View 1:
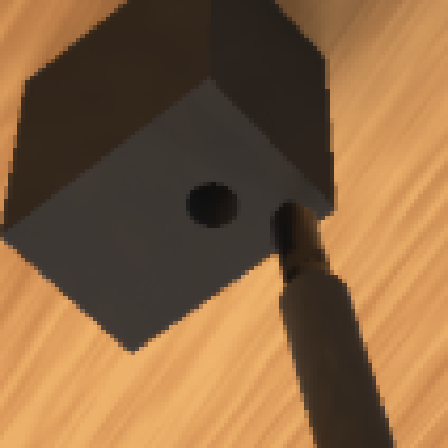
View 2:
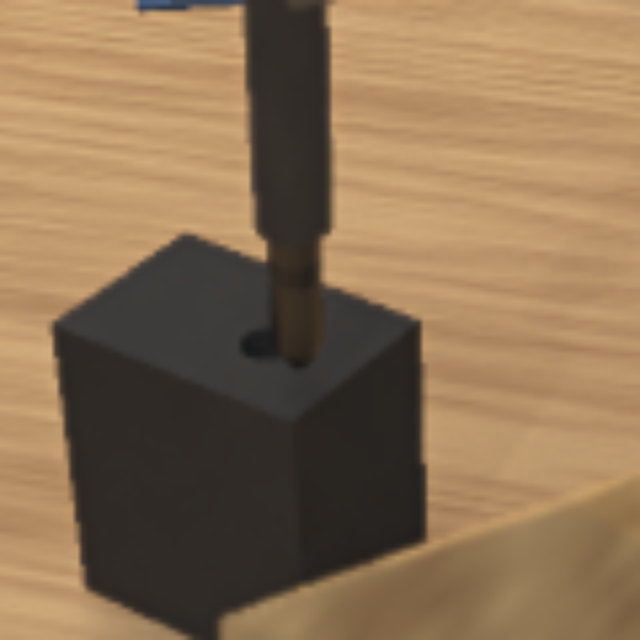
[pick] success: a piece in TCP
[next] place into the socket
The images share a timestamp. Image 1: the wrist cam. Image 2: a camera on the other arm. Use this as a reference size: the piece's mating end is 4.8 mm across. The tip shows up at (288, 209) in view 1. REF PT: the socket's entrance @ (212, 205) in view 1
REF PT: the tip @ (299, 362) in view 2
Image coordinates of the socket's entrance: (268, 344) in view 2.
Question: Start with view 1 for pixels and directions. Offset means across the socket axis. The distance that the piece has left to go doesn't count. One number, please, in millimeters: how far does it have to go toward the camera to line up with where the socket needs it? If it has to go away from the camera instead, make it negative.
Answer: -1.4 mm
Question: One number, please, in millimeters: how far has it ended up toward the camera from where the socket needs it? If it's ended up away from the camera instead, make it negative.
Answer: +1.4 mm
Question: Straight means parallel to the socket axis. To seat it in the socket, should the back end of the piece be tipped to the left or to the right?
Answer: left
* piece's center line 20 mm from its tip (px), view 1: (321, 325)
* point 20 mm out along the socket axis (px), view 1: (210, 320)
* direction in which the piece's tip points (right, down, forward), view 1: [-0.20, -0.66, 0.73]
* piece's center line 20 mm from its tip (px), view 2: (292, 184)
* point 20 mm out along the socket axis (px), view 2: (255, 153)
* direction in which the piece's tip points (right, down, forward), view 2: [-0.01, 0.72, 0.70]
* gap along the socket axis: 2.7 mm
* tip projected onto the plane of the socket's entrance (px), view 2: (300, 387)
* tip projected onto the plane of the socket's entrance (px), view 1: (288, 194)
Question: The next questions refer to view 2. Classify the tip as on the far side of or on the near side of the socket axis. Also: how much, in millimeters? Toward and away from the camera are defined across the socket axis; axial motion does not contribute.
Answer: 7.4 mm to the near side
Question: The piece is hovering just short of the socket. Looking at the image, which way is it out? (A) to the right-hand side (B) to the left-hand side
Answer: A
